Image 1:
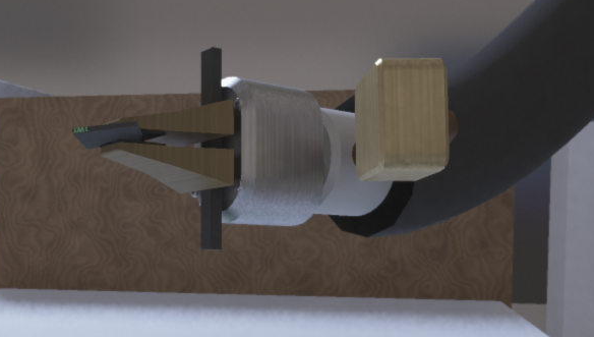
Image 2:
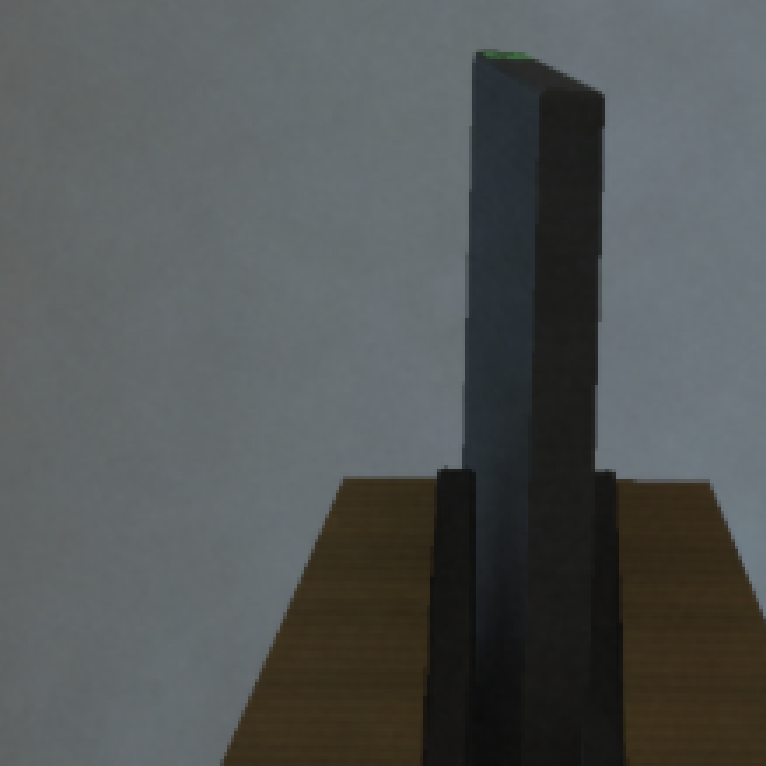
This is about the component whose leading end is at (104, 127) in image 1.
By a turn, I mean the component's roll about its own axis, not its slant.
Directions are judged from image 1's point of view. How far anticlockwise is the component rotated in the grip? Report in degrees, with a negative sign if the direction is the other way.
6
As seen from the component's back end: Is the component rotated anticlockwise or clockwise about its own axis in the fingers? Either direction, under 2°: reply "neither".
clockwise
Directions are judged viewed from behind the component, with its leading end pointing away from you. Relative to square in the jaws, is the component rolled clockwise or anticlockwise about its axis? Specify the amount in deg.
clockwise, 6°
